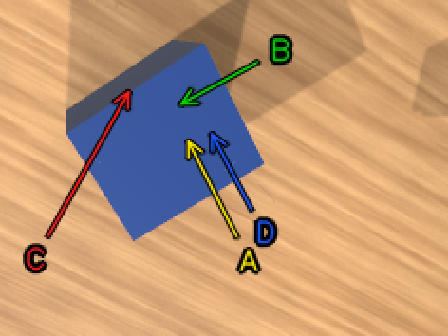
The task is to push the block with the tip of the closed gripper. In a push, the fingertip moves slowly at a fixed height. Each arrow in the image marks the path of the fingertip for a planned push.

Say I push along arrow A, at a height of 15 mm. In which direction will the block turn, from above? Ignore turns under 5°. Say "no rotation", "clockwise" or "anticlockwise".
anticlockwise
